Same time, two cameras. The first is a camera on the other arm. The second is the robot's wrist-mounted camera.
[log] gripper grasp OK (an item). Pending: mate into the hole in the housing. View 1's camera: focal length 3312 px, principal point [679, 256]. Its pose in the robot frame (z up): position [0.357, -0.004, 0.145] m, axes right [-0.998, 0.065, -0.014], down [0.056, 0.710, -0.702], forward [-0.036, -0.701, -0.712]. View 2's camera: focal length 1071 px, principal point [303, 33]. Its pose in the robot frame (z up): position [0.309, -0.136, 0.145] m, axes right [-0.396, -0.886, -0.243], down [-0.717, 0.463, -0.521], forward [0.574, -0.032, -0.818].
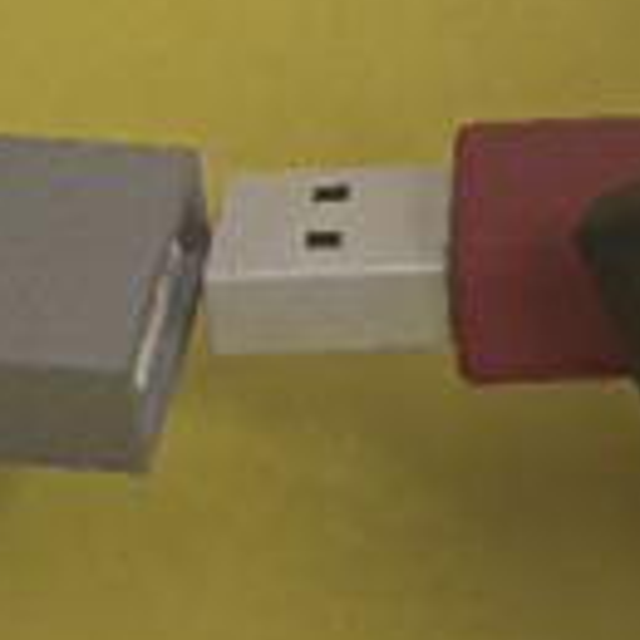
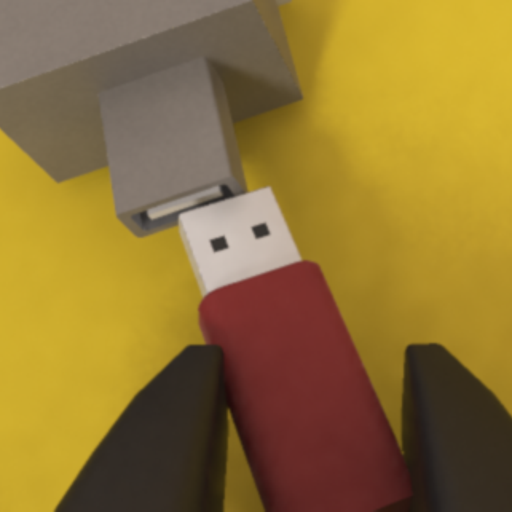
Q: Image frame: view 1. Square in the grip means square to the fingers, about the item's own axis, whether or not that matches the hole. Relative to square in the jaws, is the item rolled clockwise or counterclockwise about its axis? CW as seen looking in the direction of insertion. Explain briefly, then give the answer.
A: Across its leading end, its midline runs from [212, 222] to [221, 302]
Square in the fingers, that would run from [212, 223] to [221, 300]
So it's rolled about 4° clockwise
Answer: Clockwise
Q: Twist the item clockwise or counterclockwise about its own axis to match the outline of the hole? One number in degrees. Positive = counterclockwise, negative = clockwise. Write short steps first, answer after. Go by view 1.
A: Across its leading end, its midline runs from [212, 222] to [221, 302]
Matched to the hole, that would run from [211, 230] to [222, 293]
So it's rolled about 19° clockwise
Answer: 19
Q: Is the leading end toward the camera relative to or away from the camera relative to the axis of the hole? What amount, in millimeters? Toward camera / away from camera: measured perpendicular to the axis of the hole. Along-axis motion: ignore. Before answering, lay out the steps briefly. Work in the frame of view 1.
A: View 1: leading end at [217, 262], hole at [171, 308]
View 2: leading end at [224, 208], hole at [184, 208]
Let g be the gap along the axis, d the offset away from view 1's camera, and s the offset downward in view 1
s ≈ -2.4 mm
In view 1 it looks 2.0 mm out along the axis: 0.97 g + 0.24 d = 2.0
In view 2 it looks 4.9 mm across the axis (right is positive): 0.85 d - 0.53 s = 4.9
Solving: g = 1.0 mm, d = 4.3 mm
Answer: Away, 4.3 mm
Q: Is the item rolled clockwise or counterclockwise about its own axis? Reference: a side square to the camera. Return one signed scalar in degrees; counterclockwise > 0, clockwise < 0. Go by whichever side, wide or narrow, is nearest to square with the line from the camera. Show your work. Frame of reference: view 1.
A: Across its leading end, its midline runs from [212, 222] to [221, 302]
Square to the camera, that would run from [215, 217] to [219, 307]
So it's rolled about 26° counterclockwise
Answer: 26
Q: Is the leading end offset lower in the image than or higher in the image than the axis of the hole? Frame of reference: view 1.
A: Higher
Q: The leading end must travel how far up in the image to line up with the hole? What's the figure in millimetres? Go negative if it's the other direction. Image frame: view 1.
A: -2.4
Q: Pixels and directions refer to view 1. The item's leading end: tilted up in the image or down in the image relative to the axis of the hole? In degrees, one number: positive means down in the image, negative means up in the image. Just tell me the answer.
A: 7
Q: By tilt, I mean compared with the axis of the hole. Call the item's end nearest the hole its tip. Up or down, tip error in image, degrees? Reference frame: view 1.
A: Down 7°
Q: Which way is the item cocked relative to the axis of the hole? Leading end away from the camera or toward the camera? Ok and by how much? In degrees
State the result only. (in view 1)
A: Toward, 6°
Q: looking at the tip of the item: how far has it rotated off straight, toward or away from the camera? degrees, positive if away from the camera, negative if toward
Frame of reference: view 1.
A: -6°
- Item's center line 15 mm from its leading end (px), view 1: [517, 249]
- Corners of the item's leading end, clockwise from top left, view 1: [224, 171], [232, 249], [209, 358], [200, 276]
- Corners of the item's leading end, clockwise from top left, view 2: [177, 213], [270, 184], [269, 203], [178, 231]
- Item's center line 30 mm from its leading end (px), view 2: [314, 435]
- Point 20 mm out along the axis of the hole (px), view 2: [213, 363]
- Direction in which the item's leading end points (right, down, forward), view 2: [-0.37, -0.72, 0.58]
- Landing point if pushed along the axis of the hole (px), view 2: [222, 200]
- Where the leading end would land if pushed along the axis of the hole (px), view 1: [196, 261]
